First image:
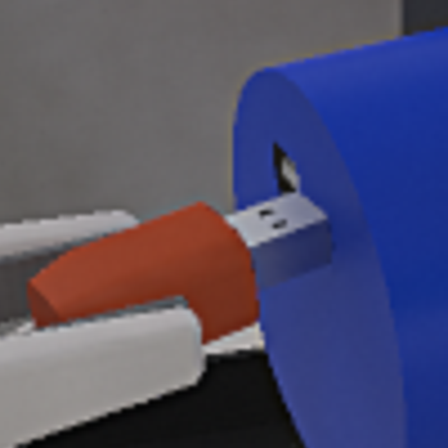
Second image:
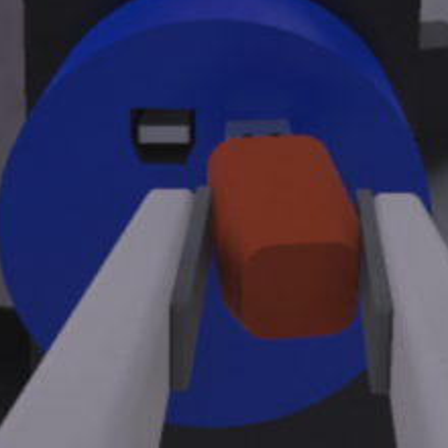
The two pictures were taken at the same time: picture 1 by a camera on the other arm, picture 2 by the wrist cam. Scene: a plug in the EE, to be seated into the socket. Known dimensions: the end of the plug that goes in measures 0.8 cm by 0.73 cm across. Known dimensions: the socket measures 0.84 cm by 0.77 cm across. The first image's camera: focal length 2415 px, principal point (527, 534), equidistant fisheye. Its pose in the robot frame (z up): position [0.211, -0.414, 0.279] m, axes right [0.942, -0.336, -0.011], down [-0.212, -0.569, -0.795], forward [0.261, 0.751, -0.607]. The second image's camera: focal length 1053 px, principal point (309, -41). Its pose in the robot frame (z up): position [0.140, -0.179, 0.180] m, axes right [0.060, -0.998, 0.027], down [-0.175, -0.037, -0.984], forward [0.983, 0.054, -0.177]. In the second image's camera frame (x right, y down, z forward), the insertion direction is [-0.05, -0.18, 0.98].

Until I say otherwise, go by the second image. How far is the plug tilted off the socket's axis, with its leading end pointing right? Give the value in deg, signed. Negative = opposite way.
-7.3
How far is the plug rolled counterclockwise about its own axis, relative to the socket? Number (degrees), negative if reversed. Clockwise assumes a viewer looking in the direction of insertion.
0.0
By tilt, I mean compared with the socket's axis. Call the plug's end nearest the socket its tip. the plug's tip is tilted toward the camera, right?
yes
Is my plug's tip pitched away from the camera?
No.
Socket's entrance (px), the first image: (285, 178)
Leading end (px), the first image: (317, 228)
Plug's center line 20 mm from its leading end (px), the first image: (171, 284)
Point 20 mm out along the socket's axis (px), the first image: (135, 216)
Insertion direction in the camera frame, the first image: [0.90, -0.27, 0.34]
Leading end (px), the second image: (255, 145)
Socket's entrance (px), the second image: (163, 136)
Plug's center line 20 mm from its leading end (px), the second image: (277, 216)
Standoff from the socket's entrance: 0.6 mm
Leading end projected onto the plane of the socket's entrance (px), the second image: (255, 144)
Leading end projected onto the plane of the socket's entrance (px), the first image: (322, 227)
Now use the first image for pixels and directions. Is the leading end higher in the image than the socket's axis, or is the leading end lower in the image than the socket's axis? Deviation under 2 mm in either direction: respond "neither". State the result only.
Lower
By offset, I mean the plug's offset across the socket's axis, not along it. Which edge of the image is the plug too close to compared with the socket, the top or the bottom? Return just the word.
bottom
